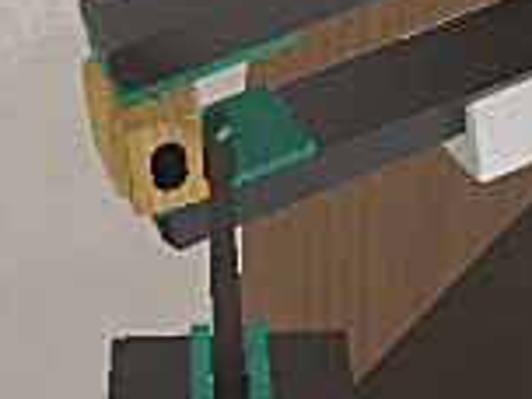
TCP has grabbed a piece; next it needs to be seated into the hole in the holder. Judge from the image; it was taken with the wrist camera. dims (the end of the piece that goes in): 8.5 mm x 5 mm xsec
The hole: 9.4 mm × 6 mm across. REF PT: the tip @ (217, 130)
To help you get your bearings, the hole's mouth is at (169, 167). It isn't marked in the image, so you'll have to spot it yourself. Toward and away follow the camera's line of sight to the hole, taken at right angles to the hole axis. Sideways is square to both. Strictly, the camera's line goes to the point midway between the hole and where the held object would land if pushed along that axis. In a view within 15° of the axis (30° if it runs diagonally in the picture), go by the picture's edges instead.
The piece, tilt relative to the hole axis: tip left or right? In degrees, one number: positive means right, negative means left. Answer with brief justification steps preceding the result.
Tip at (217, 130)
50 mm back along its center line: (228, 372)
If it were straight, that would be at (348, 347)
The difference has a component of 117.3 px left
At about 8.37 px/mm, that's 117.3 / 8.37 = 14.0 mm
Its back end leans asin(14.0 / 50) = 16° that way, so its tip points right
Final answer: +16
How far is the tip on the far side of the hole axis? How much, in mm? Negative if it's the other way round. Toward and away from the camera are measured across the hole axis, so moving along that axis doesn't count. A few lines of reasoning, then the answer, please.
Tip at (217, 130), hole at (169, 167)
Gap along the axis ≈ 0.9 mm
Pushed straight in, it lands at (215, 127)
Its miss has a component of 11.6 px towards the camera
Scale that way ≈ 5.04 px/mm
Offset = 11.6 / 5.04 = 2.3 mm
Final answer: -2.3
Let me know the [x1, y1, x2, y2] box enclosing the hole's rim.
[149, 142, 188, 191]
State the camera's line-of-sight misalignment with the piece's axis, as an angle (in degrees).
35 degrees
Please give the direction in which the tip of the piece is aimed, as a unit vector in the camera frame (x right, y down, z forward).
[-0.02, -0.48, 0.87]
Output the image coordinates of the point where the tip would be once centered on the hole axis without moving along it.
(170, 170)
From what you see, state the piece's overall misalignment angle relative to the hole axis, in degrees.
17 degrees
